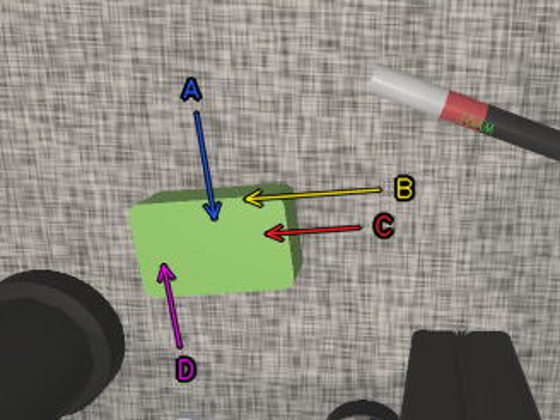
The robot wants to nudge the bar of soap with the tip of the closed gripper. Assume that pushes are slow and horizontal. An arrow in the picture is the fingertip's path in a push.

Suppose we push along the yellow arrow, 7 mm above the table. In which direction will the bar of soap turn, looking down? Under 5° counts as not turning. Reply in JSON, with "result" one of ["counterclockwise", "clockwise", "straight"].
{"result": "counterclockwise"}
